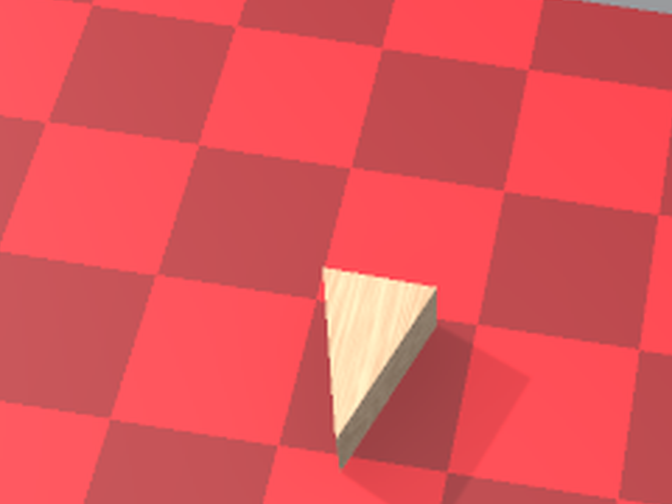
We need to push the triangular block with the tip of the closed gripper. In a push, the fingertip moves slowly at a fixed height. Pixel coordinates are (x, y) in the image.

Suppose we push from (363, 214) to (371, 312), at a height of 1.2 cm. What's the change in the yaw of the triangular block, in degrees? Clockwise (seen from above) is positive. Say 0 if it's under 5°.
0
